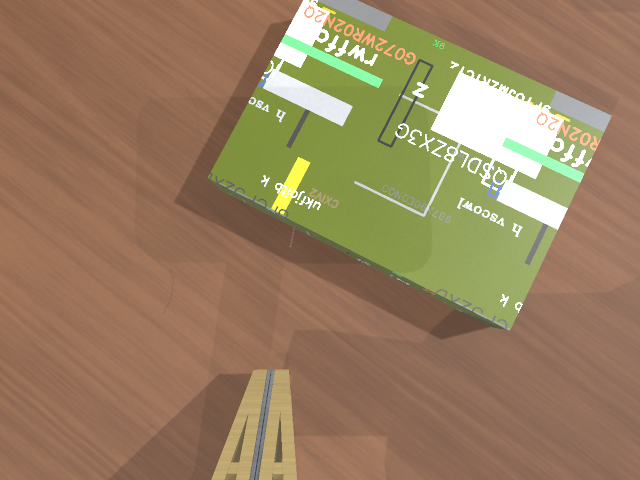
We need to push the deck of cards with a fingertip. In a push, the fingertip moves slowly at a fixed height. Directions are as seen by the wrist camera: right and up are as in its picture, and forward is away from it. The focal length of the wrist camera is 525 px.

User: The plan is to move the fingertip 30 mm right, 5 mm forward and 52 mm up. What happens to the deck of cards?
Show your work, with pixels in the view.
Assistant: The push goes from [272, 383] to [385, 187].
In the view, it goes mostly up.
The center of mass is at [403, 156].
The push's line passes through the center of mass.
Pushing up, through the center of mass, slides it with almost no turn.
Answer: It slides along with almost no turn.

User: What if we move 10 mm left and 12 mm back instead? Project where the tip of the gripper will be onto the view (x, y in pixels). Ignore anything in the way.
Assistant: [224, 398]

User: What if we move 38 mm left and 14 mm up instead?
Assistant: [127, 328]
